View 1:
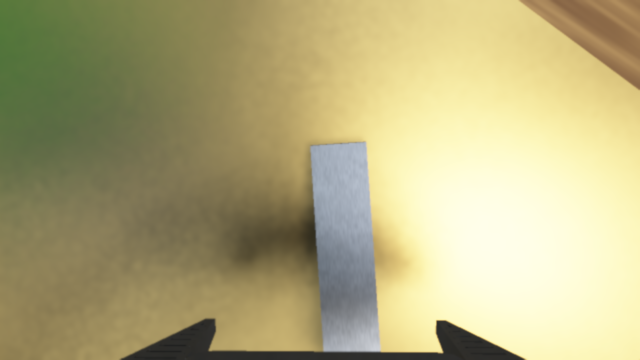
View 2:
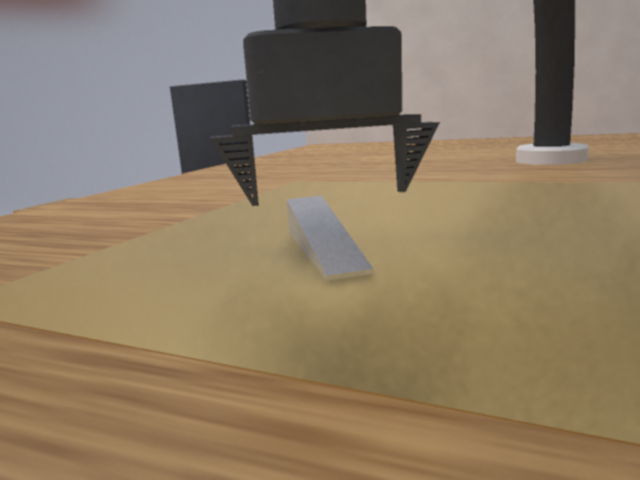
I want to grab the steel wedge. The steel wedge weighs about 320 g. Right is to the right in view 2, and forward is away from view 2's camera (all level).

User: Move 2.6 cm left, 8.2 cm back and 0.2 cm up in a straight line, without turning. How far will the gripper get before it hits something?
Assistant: All the way
